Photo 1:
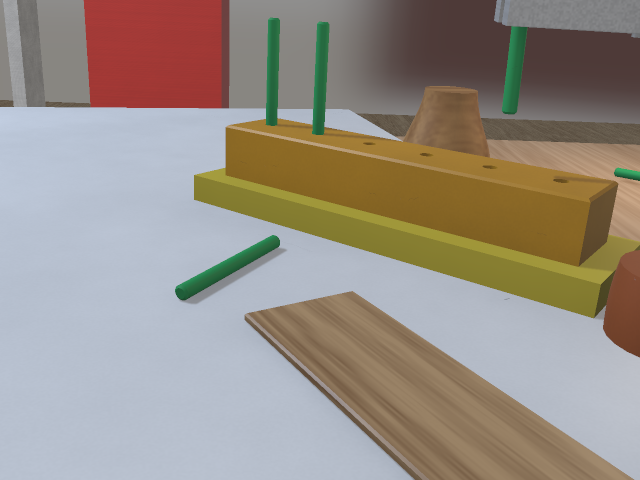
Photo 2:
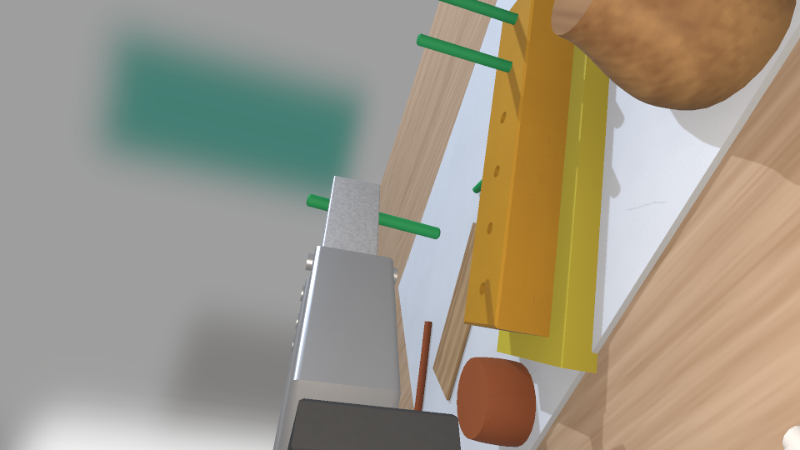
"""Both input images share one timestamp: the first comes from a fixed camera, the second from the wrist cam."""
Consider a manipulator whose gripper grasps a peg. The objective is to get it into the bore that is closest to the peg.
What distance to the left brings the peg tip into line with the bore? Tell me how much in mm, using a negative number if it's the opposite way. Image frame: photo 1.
3.8
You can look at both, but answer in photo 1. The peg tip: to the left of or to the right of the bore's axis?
right
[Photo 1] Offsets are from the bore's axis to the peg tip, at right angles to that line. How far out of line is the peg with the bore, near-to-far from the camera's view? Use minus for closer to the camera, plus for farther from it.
-6.3 mm
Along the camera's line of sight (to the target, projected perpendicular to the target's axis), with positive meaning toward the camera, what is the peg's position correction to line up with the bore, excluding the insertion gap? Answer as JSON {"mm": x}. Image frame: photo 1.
{"mm": -6.3}
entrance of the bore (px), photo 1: [490, 167]
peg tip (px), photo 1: [509, 113]
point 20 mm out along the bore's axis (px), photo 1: [497, 109]
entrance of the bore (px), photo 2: [489, 228]
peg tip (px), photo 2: [438, 234]
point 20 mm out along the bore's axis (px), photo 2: [444, 218]
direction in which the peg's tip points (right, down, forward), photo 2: [0.94, 0.25, 0.23]
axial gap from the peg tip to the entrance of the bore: 19.9 mm
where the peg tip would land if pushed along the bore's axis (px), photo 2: [483, 243]
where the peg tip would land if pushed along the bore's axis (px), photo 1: [500, 172]
